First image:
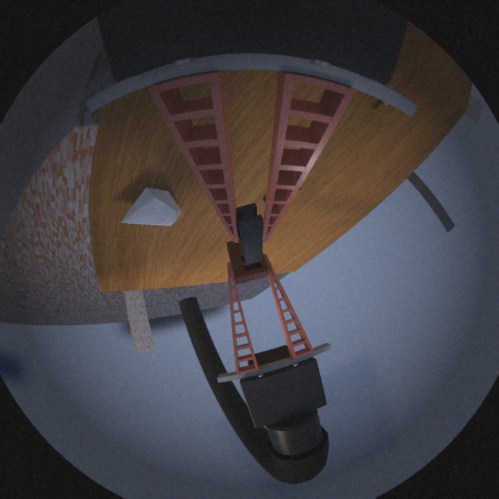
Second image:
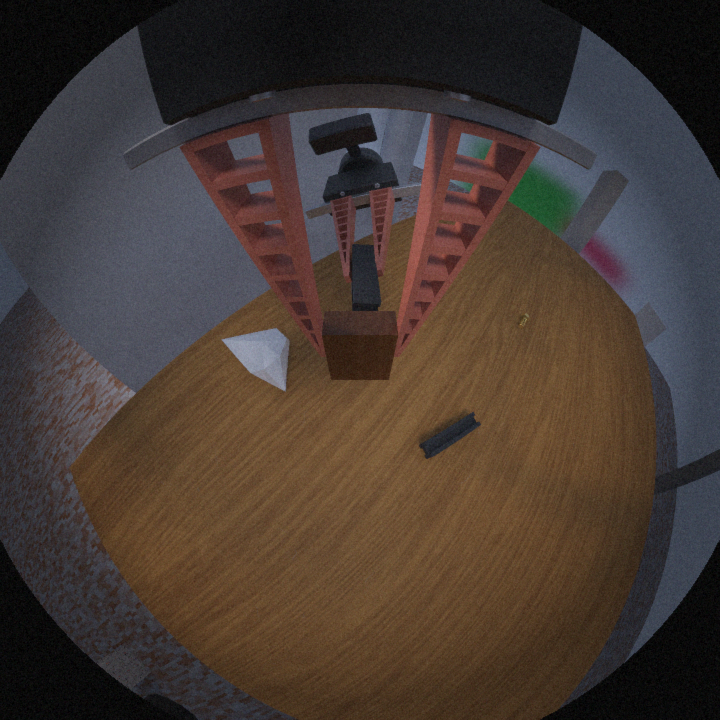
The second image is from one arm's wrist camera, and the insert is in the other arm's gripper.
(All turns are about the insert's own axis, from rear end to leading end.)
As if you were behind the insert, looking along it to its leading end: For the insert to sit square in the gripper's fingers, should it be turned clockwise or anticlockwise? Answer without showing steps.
Clockwise
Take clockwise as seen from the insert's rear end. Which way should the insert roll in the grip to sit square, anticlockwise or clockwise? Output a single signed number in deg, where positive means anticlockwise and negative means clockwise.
-19
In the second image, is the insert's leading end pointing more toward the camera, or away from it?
Toward
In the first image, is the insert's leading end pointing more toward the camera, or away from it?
Away
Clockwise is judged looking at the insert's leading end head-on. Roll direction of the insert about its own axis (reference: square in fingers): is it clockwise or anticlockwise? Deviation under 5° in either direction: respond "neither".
Clockwise
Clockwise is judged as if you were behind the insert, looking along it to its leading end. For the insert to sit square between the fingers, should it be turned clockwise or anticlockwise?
Clockwise
